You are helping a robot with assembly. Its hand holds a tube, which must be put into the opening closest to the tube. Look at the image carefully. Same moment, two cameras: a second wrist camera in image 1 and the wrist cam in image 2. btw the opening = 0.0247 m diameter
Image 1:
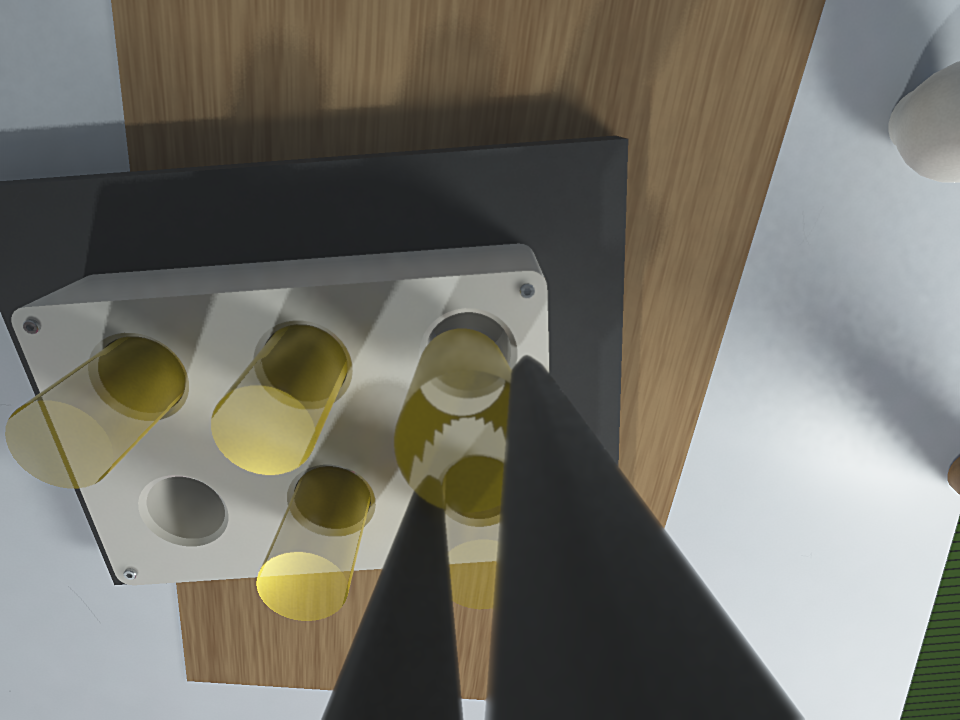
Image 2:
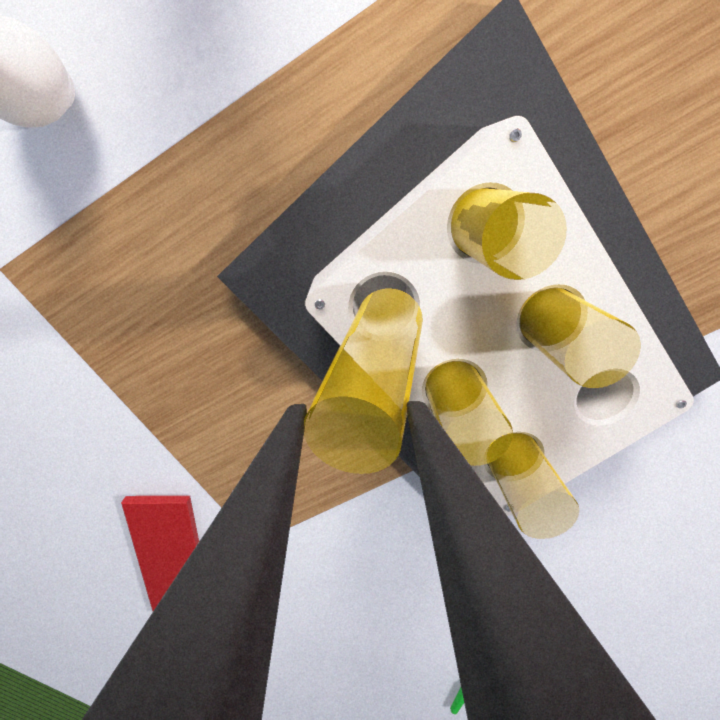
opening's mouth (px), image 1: (468, 354)
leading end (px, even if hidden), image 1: (462, 371)
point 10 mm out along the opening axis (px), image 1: (468, 369)
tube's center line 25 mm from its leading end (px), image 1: (463, 390)
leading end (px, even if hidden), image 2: (390, 317)
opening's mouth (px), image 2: (384, 307)
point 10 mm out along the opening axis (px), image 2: (386, 315)
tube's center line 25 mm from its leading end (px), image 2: (379, 351)
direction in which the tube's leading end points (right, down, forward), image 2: [0.20, -0.51, 0.83]
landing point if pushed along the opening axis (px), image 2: (388, 310)
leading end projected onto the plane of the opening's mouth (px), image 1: (462, 357)
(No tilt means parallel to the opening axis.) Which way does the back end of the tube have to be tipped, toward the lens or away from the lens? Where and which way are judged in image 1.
Away from the lens
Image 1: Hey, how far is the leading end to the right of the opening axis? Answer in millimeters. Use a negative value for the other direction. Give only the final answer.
-2
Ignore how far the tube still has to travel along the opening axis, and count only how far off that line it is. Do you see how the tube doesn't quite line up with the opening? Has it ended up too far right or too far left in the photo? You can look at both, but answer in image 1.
It's ended up too far left.
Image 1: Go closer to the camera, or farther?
Closer.
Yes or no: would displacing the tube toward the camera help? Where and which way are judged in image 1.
Yes
